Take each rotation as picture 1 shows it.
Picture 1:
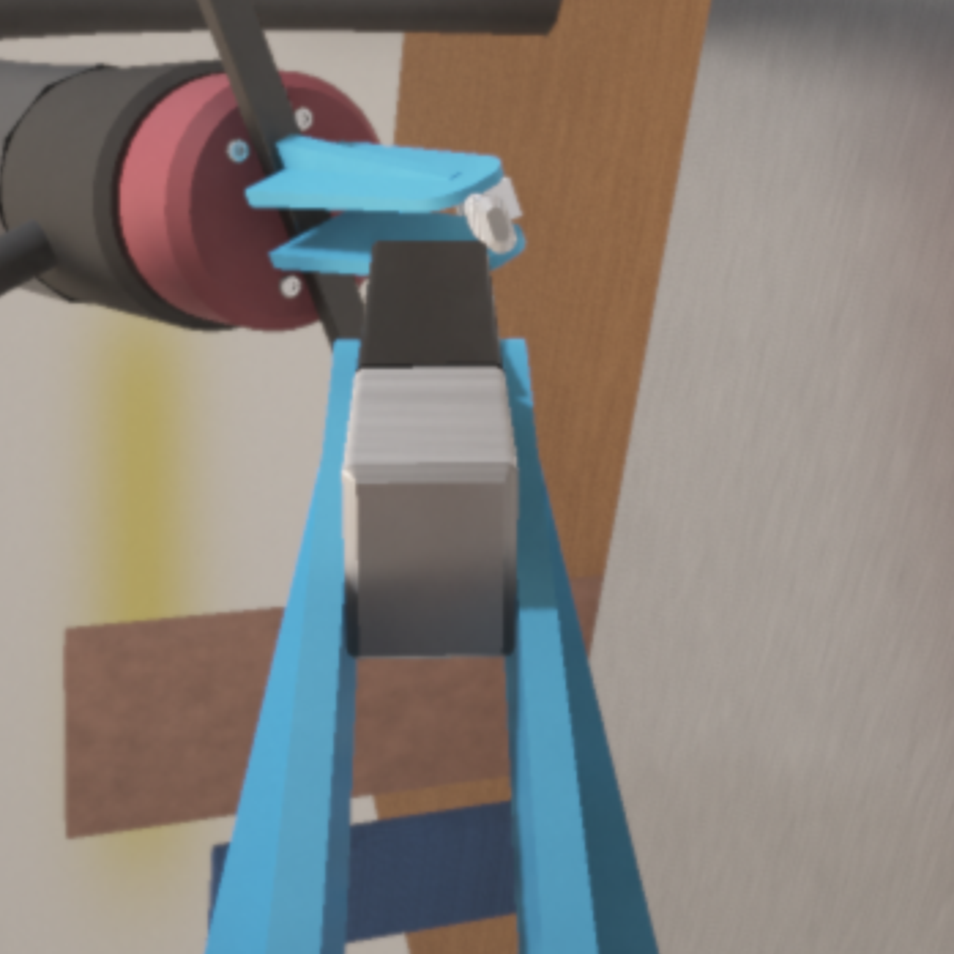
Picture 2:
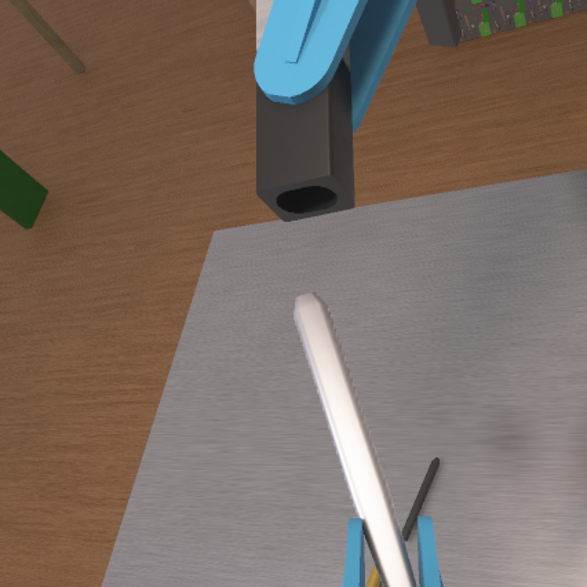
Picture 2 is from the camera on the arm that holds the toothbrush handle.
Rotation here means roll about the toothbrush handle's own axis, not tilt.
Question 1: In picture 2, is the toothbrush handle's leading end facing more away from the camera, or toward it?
away
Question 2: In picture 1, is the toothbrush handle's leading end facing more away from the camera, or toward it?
toward
